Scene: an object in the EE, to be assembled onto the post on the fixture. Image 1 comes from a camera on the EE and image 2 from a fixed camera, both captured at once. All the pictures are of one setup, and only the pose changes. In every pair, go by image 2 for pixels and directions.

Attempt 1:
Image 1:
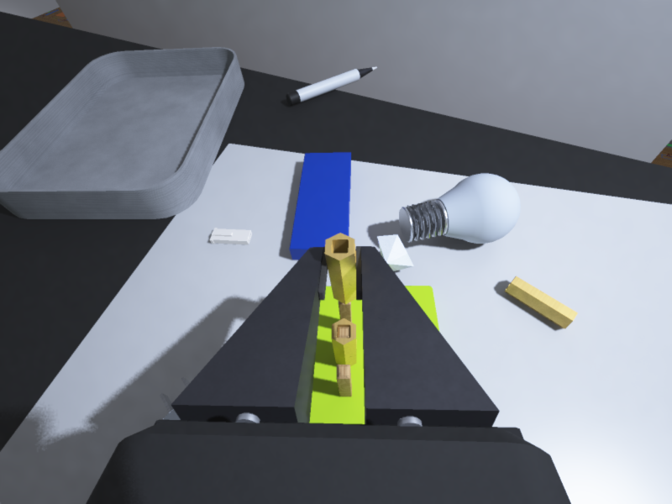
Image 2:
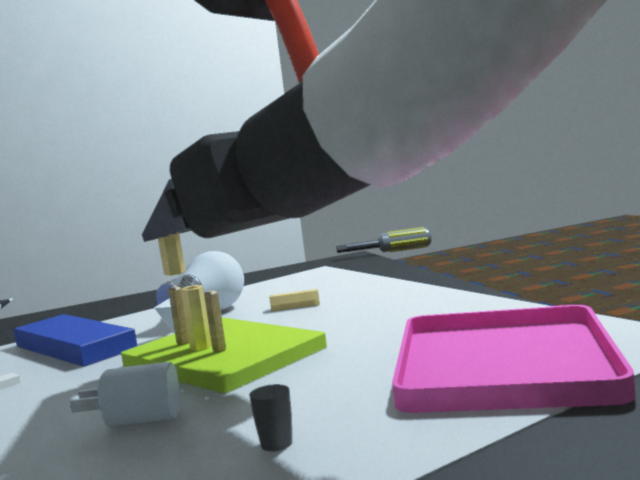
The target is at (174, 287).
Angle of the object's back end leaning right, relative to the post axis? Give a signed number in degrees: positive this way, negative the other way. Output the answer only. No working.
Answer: -1

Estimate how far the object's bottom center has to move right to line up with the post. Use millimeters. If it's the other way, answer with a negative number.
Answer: -1.8

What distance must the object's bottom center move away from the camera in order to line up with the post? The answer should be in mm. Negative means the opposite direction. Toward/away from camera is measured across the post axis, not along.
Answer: +0.6

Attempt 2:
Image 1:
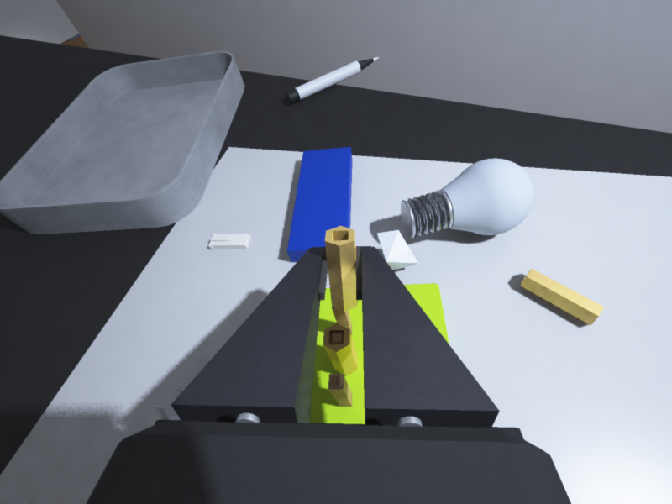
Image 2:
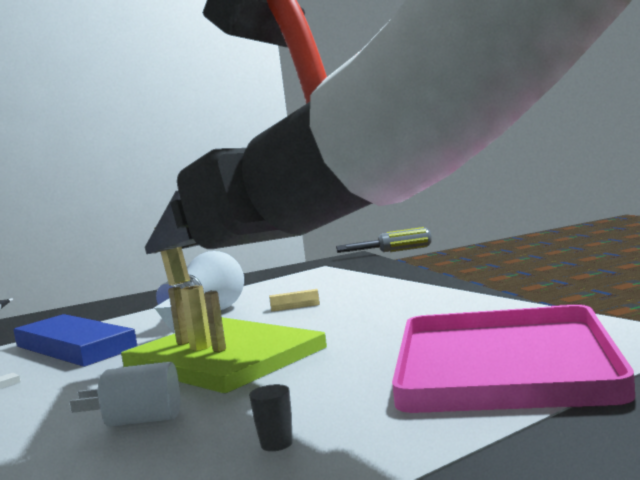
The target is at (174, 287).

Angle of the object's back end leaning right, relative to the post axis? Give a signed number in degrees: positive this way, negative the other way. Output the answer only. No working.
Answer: -6

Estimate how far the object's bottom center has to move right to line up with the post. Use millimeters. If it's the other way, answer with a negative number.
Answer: -3.8

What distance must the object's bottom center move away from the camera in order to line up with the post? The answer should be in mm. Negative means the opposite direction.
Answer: -0.9

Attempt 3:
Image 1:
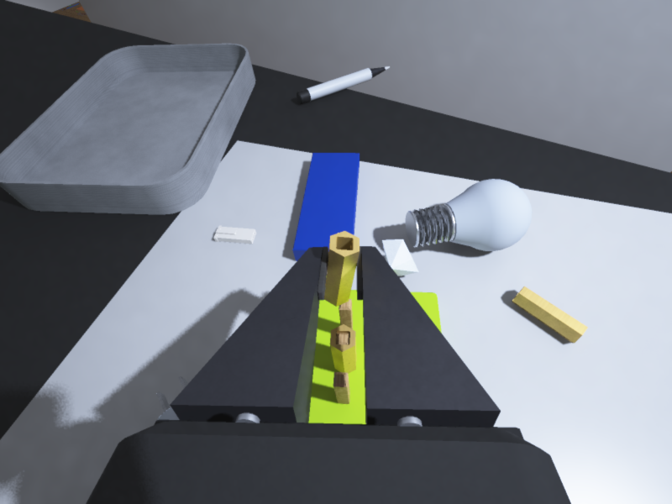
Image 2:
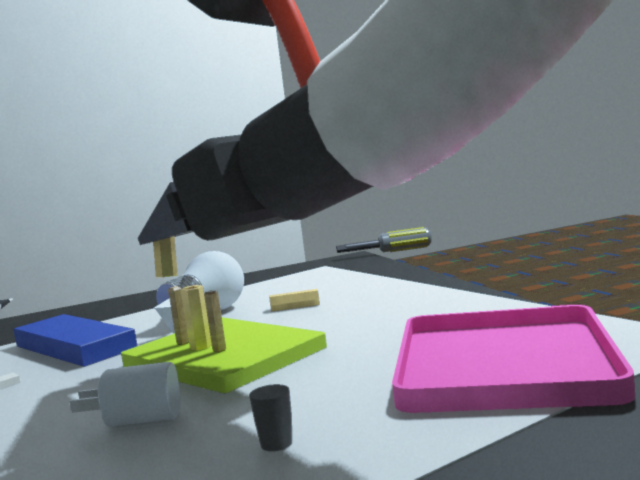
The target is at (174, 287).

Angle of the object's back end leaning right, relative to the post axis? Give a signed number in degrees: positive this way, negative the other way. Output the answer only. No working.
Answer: +4

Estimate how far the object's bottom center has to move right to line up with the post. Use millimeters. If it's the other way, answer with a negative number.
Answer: +3.5

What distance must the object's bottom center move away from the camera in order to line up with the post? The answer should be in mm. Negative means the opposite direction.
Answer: +1.8

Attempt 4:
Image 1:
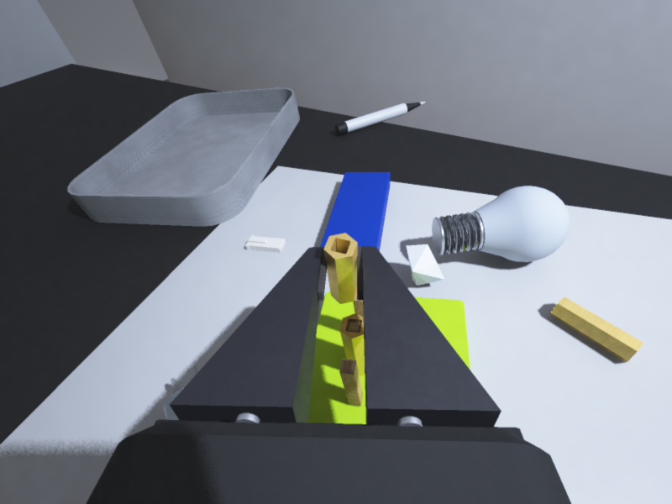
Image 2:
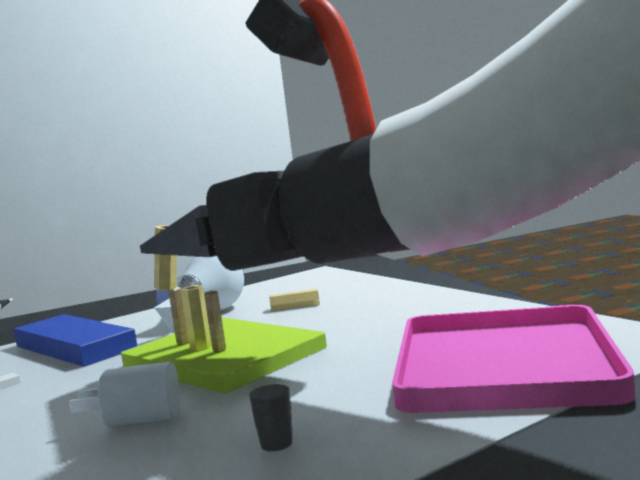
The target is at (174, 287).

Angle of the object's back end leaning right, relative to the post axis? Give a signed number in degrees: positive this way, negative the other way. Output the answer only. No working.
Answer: +10

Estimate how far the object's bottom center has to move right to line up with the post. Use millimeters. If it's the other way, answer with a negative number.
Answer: +5.6

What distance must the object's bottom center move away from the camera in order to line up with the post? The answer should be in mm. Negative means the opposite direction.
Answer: +4.8
